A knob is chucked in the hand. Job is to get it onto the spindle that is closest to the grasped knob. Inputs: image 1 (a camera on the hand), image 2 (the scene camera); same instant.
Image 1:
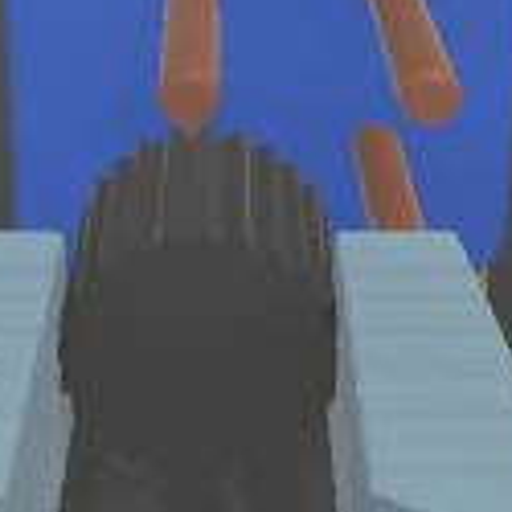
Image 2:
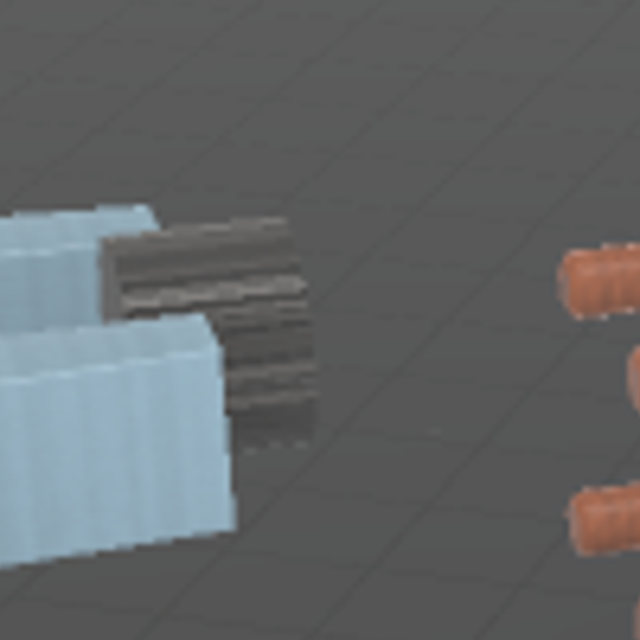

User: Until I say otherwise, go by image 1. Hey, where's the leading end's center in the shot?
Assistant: (204, 240)
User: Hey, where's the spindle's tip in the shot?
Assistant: (188, 100)
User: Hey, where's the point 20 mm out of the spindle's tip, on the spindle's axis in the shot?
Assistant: (184, 225)
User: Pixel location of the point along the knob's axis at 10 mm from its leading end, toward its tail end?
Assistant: (201, 326)
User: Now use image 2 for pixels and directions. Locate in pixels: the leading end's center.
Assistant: (295, 329)
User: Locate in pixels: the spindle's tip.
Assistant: (564, 286)
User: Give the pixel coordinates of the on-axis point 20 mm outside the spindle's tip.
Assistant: (309, 317)
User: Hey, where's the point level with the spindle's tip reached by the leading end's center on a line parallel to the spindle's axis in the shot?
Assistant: (569, 296)
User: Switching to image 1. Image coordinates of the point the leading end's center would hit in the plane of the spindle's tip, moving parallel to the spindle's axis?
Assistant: (205, 104)
